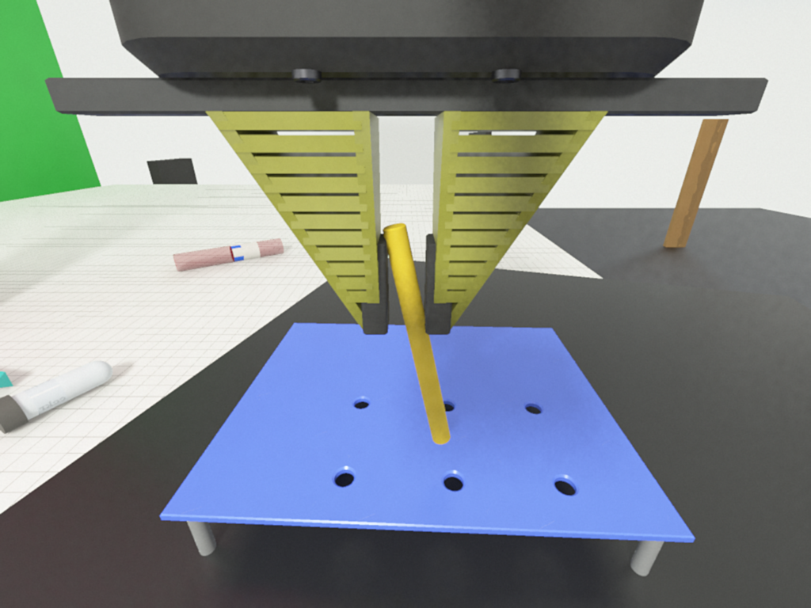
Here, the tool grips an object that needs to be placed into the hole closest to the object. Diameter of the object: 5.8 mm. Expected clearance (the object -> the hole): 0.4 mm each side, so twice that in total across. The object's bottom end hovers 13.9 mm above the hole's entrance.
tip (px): [441, 438]
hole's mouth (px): [453, 480]
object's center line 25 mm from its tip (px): [427, 374]
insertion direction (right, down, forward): [0.00, 0.91, 0.42]
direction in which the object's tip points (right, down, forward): [0.21, 0.89, 0.40]
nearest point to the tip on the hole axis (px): [456, 449]
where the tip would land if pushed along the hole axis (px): [439, 469]
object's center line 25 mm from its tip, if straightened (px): [445, 373]
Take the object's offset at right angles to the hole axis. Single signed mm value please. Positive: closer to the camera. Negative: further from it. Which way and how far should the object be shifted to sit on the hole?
3.7
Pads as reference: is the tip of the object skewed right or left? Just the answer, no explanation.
right
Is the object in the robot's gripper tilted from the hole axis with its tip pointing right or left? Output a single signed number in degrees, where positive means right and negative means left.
11.8
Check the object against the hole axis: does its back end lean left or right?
left
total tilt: 11.8°
